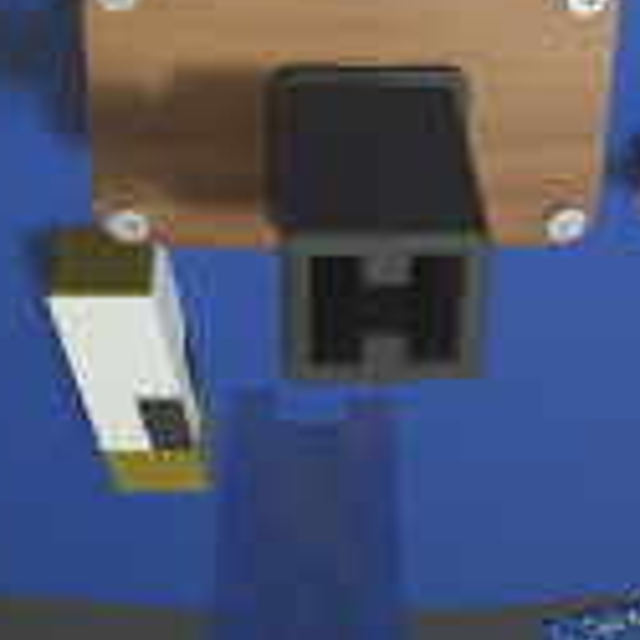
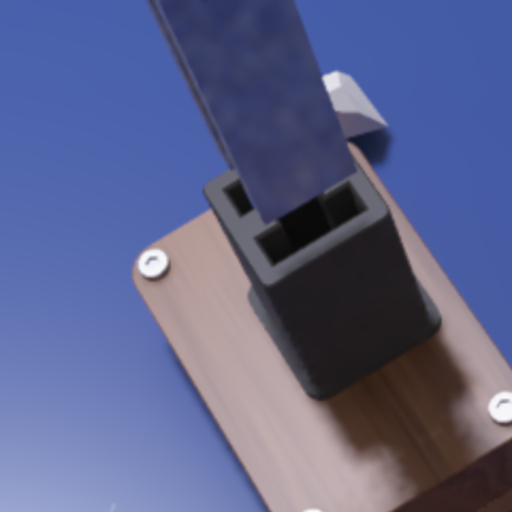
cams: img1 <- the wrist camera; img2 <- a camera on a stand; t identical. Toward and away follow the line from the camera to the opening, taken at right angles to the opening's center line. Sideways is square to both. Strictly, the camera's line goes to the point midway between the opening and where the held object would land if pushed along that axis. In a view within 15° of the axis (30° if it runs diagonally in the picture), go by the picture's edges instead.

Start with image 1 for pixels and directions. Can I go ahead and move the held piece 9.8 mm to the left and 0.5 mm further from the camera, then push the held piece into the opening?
Not yet. That move goes the wrong way. Tilt the held piece's back end 2 degrees to the right, pivoting on its tip. Move the held piece 9.8 mm to the right and 0.5 mm further from the camera. Then guide it straight in.
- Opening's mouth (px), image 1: [385, 313]
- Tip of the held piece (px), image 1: [311, 444]
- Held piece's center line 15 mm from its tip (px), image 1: [309, 538]
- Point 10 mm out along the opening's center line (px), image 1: [390, 362]
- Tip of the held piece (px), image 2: [287, 160]
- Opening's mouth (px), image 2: [294, 199]
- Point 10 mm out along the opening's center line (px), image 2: [280, 168]
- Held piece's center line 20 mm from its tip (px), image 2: [258, 92]
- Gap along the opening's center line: 24.8 mm
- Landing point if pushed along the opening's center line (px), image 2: [321, 238]
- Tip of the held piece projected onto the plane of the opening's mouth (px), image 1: [306, 314]

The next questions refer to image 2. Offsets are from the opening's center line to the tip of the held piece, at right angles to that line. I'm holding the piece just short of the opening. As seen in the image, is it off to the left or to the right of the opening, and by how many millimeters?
To the right, 1.5 mm

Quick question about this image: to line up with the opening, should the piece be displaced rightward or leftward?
It should be displaced leftward.
